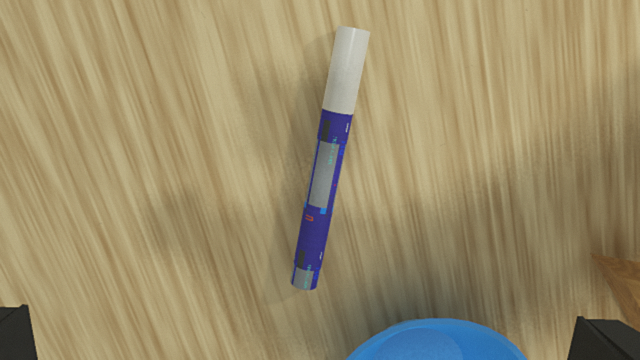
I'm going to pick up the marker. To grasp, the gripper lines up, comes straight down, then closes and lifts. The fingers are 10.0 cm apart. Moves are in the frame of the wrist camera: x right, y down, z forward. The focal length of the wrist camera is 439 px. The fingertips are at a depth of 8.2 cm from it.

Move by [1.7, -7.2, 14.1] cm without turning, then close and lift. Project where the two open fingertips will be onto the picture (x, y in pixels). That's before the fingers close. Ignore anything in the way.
[249, 95] and [446, 101]

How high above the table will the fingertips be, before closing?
0.7 cm

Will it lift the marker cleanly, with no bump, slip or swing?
Yes.

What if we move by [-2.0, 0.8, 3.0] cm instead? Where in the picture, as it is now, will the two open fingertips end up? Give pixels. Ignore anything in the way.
[31, 324] and [424, 332]

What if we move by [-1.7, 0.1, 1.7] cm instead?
[7, 311] and [450, 320]

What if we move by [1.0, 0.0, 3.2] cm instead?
[155, 291] and [538, 299]

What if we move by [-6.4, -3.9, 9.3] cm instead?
[26, 154] and [279, 161]

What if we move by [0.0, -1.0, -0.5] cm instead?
[15, 290] and [585, 302]
